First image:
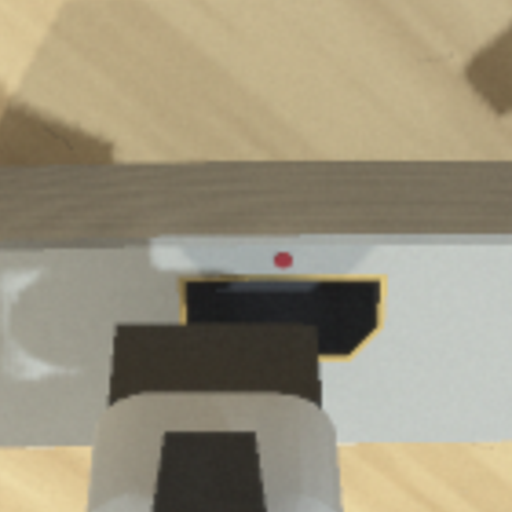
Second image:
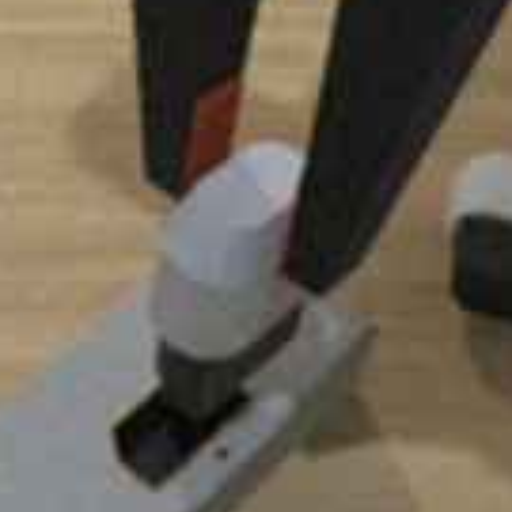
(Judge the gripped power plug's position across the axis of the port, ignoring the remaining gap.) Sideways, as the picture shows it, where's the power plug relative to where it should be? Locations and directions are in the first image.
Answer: Too far left
